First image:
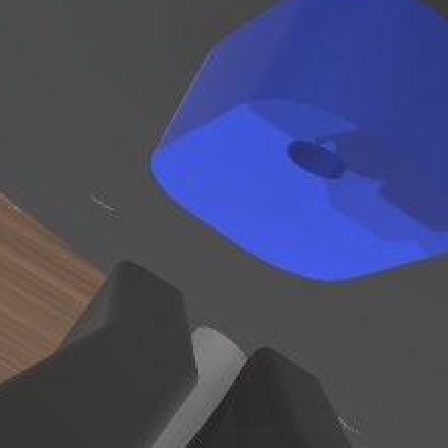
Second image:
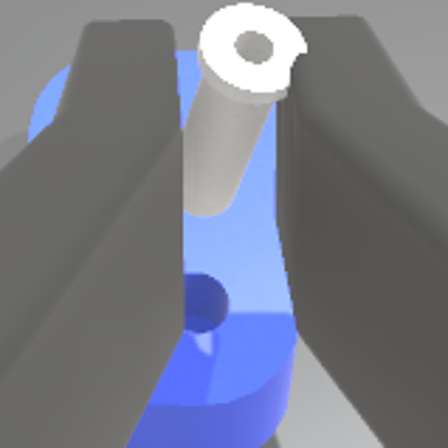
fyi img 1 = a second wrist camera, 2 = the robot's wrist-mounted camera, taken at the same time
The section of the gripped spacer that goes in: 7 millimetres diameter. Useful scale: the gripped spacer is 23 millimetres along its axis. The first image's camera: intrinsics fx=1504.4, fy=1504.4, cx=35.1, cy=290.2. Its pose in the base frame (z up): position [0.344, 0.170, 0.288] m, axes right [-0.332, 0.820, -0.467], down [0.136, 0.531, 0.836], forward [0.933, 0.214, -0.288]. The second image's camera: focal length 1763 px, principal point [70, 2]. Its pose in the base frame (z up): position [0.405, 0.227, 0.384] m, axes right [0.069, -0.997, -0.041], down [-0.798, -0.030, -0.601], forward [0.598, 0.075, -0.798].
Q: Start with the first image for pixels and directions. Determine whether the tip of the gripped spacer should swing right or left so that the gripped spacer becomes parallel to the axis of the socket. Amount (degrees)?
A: left, 11°
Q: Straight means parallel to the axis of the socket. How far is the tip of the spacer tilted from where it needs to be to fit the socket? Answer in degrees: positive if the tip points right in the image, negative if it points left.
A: +11°
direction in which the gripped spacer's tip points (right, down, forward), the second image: [-0.15, 0.61, 0.78]
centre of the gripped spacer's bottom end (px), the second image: [199, 186]
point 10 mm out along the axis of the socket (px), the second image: [196, 259]
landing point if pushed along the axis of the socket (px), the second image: [195, 308]
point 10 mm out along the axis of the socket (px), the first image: [280, 230]
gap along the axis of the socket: 26.1 mm
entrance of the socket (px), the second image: [194, 303]
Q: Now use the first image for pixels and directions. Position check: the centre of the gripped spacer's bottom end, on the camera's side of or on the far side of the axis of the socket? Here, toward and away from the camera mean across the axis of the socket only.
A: camera's side
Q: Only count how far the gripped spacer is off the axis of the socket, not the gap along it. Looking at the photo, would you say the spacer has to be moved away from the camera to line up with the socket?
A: Yes
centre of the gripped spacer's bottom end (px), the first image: [222, 347]
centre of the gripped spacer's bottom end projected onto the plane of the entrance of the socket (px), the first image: [318, 158]
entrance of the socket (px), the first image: [316, 160]
